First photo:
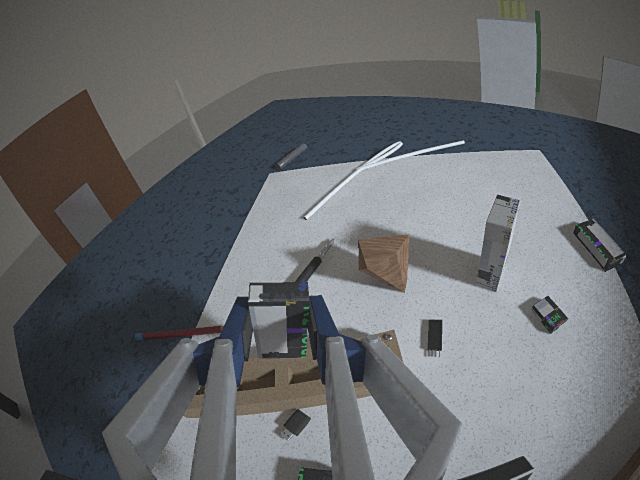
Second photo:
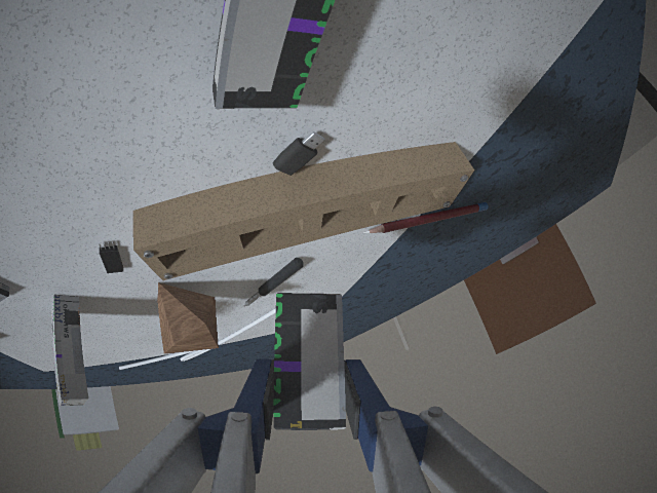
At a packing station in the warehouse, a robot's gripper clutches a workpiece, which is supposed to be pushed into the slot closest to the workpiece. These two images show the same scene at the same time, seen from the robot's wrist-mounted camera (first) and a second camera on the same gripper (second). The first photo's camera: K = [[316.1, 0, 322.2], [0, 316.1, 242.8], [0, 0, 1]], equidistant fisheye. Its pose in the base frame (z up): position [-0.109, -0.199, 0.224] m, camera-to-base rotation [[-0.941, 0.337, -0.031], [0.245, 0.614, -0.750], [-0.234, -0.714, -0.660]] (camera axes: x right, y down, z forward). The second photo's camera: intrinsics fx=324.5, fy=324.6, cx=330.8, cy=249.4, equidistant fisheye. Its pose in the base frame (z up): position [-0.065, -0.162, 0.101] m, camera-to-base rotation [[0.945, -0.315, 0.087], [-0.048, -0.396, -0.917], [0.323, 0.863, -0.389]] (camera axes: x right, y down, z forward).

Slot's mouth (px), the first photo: [309, 371]
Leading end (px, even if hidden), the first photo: [281, 350]
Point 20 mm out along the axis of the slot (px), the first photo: [301, 359]
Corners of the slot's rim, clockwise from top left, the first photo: [287, 366], [330, 358], [332, 376], [288, 384]
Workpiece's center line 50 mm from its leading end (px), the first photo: [279, 302]
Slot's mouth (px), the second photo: [272, 234]
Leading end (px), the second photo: [308, 296]
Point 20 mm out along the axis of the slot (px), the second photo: [282, 270]
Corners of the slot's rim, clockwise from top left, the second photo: [239, 235], [303, 218], [302, 233], [243, 249]
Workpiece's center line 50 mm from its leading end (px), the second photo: [309, 407]
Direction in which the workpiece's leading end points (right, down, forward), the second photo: [-0.02, -0.89, 0.45]
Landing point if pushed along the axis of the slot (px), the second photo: [287, 230]
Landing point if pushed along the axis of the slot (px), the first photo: [298, 373]
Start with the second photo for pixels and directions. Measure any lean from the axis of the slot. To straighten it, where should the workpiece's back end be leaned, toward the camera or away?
It should be leaned away from the camera.
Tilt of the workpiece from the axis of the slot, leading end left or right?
Right
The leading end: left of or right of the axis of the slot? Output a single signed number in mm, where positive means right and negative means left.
7.8
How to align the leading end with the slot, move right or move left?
Left
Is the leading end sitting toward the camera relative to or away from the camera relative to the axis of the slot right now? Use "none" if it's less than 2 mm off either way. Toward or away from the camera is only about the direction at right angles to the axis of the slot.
none
